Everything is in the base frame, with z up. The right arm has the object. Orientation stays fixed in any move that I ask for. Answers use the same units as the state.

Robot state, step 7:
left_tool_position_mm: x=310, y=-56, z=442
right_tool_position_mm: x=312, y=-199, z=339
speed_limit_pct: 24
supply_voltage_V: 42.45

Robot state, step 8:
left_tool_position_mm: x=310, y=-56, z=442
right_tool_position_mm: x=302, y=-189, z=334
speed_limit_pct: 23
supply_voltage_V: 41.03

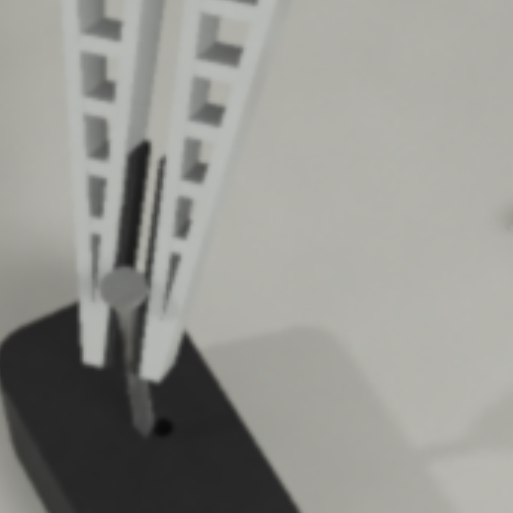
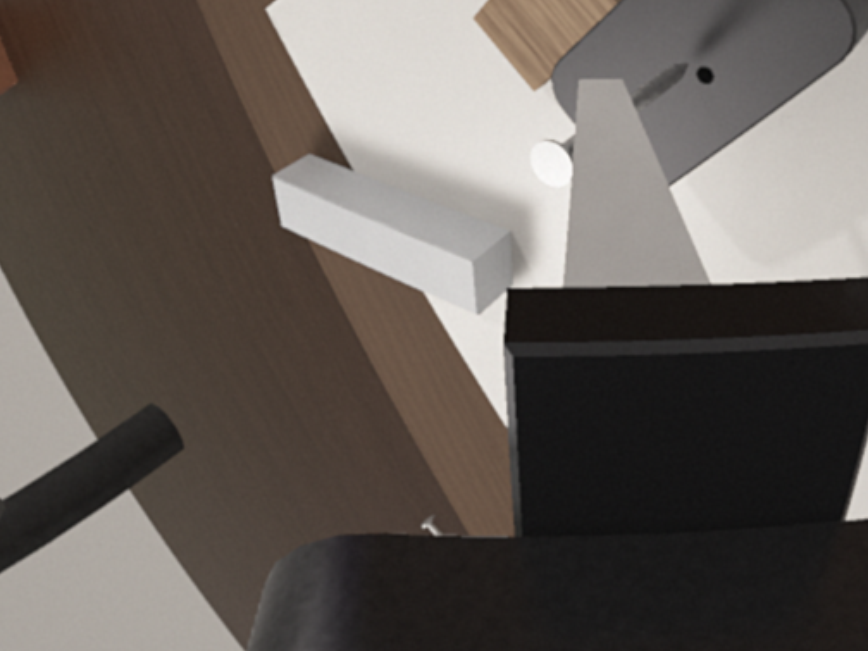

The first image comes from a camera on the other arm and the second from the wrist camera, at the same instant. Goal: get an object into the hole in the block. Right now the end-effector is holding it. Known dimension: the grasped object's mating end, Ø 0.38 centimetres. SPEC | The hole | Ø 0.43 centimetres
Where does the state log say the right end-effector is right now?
x=302, y=-189, z=334
